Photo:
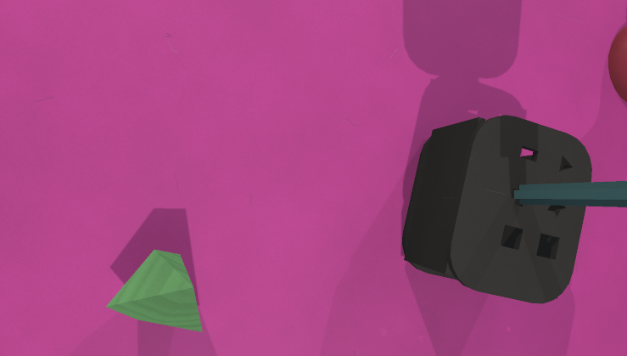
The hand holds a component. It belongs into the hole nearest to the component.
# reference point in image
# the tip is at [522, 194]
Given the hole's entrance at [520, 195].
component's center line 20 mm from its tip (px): [565, 194]
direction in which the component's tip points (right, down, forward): [-0.14, 0.01, 0.99]
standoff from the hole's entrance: 2.3 mm
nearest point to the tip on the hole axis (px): [525, 195]
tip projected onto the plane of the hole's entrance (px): [518, 194]
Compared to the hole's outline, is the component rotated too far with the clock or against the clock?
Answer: against
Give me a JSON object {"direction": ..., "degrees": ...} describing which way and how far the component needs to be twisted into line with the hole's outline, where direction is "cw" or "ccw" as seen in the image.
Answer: {"direction": "cw", "degrees": 14}
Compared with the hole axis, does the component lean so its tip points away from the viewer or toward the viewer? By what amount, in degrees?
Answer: away, 4 degrees
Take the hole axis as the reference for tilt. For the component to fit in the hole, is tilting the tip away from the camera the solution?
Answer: No
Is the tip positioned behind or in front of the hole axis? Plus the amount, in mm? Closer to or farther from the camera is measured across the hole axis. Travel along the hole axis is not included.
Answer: in front, 1.1 mm
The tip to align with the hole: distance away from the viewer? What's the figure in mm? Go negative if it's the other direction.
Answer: 1.1
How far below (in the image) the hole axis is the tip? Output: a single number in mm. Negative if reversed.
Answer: -0.3
